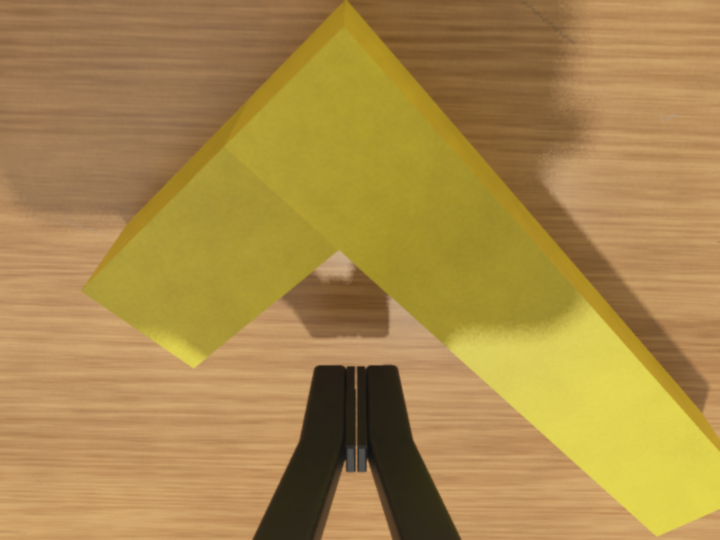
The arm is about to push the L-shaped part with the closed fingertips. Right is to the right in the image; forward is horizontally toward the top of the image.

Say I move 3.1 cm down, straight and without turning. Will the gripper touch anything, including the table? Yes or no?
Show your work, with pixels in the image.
Path of the gripper's tip: (356, 377) to (355, 307)
Height above the table: 1.5 cm to -1.7 cm
After 1.5 cm, a finger hits the table at (362, 352).
Answer: Yes

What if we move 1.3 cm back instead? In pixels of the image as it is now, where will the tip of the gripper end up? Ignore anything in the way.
(356, 412)

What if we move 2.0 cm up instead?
(356, 435)
